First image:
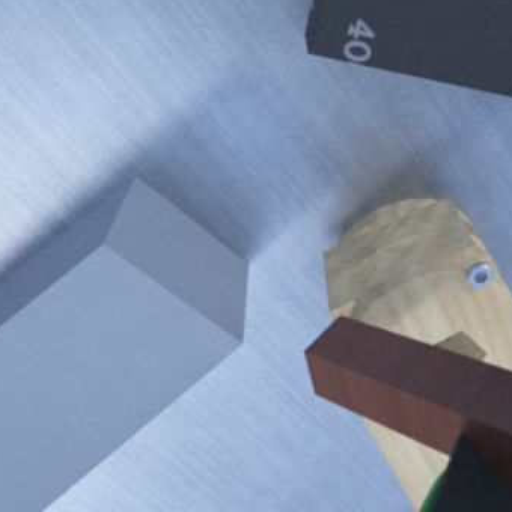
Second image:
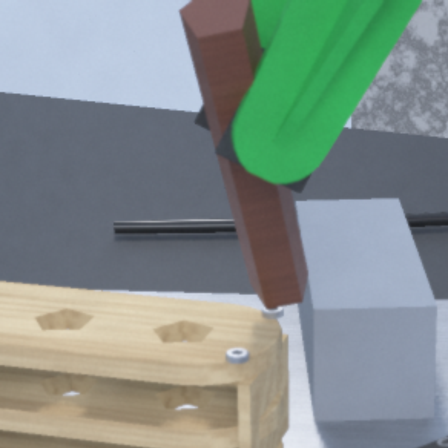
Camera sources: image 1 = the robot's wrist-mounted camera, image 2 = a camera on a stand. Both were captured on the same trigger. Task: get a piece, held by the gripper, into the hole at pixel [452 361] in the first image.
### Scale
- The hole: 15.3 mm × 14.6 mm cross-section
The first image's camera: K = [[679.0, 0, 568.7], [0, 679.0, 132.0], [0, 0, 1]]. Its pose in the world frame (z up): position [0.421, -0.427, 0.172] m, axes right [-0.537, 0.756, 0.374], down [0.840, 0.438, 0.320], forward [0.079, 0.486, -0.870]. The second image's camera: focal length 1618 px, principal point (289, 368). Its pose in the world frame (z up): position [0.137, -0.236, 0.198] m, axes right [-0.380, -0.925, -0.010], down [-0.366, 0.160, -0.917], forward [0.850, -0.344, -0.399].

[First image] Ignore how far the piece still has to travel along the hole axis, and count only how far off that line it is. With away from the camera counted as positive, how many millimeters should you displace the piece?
16.4 mm
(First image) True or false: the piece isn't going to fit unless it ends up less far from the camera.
False
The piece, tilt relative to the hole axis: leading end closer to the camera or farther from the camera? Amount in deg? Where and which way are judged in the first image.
8° farther
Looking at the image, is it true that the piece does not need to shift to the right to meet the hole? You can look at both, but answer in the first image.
No
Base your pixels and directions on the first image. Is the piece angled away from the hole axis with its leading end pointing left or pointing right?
left
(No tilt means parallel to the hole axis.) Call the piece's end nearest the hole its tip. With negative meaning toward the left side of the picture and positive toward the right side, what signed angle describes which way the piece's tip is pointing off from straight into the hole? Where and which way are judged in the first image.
-33°
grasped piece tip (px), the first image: (338, 355)
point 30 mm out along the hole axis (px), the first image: (488, 461)
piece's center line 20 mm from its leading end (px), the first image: (404, 381)
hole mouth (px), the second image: (183, 332)
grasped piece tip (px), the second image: (280, 286)
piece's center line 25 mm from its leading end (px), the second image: (266, 224)
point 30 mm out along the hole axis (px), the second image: (178, 216)
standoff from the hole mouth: 7.2 mm
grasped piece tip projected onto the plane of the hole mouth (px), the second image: (281, 312)
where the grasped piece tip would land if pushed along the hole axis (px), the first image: (335, 333)
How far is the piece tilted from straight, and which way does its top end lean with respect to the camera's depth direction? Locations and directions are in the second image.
33 degrees, top end toward the camera
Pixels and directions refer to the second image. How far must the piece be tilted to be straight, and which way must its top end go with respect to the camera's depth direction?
33 degrees, top end away from the camera
